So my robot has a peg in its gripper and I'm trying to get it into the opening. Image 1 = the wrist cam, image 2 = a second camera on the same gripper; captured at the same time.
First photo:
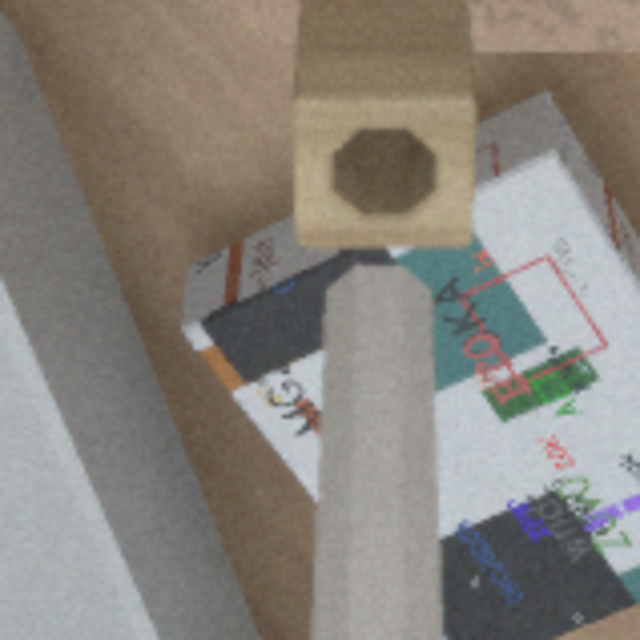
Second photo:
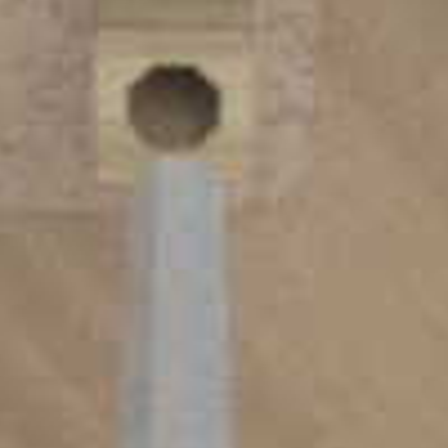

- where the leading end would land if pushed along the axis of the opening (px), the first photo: (379,171)
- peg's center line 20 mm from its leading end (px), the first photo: (378,453)
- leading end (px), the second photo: (177,202)
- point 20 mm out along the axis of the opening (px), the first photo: (384,293)
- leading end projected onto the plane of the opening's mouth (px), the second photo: (178,113)
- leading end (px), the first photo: (378,307)
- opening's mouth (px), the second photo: (173,109)
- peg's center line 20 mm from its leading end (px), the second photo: (176,293)

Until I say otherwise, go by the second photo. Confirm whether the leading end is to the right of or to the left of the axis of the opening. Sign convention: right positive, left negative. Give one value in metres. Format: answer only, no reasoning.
0.0005

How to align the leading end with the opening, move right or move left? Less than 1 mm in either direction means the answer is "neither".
neither
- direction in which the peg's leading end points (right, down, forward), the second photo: [0.01, -0.46, 0.89]
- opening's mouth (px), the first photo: (384,175)
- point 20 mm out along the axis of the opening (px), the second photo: (172,186)
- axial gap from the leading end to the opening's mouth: 0.0228 m
